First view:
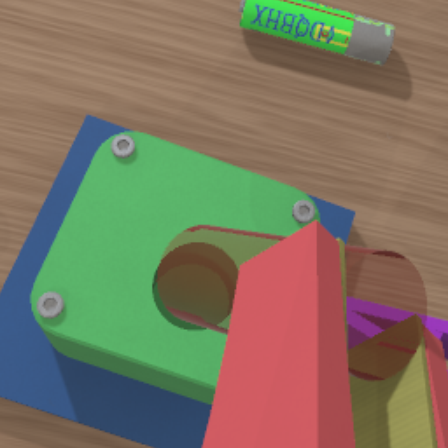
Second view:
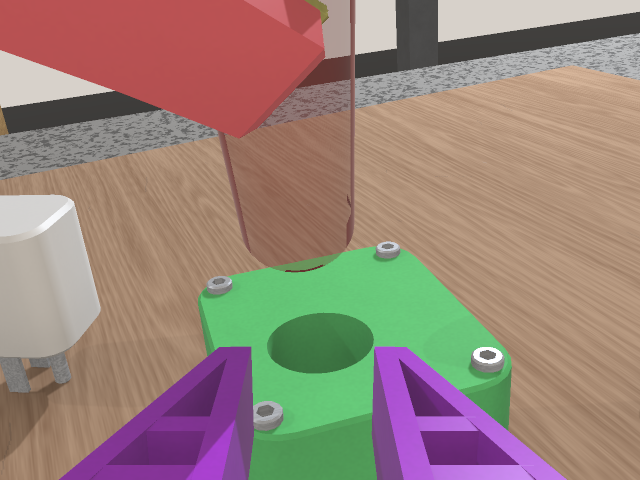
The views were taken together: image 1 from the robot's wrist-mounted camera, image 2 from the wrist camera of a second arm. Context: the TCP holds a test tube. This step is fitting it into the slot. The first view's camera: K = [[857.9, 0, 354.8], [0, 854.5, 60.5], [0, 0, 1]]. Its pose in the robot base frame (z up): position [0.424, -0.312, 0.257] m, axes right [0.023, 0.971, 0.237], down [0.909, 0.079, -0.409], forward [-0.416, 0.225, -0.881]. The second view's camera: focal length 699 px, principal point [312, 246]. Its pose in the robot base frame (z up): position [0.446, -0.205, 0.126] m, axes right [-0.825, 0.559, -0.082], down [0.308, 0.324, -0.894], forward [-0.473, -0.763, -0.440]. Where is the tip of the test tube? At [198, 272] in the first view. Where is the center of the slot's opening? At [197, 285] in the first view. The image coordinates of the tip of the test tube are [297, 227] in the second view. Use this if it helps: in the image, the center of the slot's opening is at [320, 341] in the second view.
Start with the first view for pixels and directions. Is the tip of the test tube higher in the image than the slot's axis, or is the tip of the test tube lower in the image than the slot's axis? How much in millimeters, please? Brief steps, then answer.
Leading end at [198, 272], slot at [197, 285]
Gap along the axis ≈ 23.7 mm
Pushed straight in, it lands at [190, 292]
Its miss has a component of 7.0 px toward the bottom of the picture
Scale that way ≈ 4.41 px/mm
Offset = 7.0 / 4.41 = 1.6 mm
So: Lower, 1.6 mm

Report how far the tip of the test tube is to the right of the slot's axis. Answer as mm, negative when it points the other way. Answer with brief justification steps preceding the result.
Leading end at [198, 272], slot at [197, 285]
Gap along the axis ≈ 23.7 mm
Pushed straight in, it lands at [190, 292]
Its miss has a component of 5.8 px left
Scale that way ≈ 4.39 px/mm
Offset = 5.8 / 4.39 = 1.3 mm
So: -1.3

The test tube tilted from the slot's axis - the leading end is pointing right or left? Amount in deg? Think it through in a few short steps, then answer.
Leading end at [198, 272]
50 mm back along its center line: [351, 307]
If it were straight, that would be at [223, 210]
The difference has a component of 138.2 px right
At about 6.28 px/mm, that's 138.2 / 6.28 = 22.0 mm
Its rear end leans asin(22.0 / 50) = 26° that way, so its leading end points left
So: Left, 26°

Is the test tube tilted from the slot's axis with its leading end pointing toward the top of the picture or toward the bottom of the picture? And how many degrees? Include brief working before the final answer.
Leading end at [198, 272]
50 mm back along its center line: [351, 307]
If it were straight, that would be at [223, 210]
The difference has a component of 81.2 px toward the bottom of the picture
At about 6.35 px/mm, that's 81.2 / 6.35 = 12.8 mm
Its rear end leans asin(12.8 / 50) = 15° that way, so its leading end points toward the top of the picture
So: Up, 15°
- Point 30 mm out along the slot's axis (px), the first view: [208, 259]
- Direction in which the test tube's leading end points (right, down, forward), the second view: [0.05, 0.55, 0.84]
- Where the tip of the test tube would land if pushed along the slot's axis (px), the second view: [309, 341]

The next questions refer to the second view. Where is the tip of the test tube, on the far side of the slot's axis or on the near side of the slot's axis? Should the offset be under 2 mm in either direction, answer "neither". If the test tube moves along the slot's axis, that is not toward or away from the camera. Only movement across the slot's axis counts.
neither

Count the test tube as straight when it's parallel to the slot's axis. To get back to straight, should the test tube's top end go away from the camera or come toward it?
Away

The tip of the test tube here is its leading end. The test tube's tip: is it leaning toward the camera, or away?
away
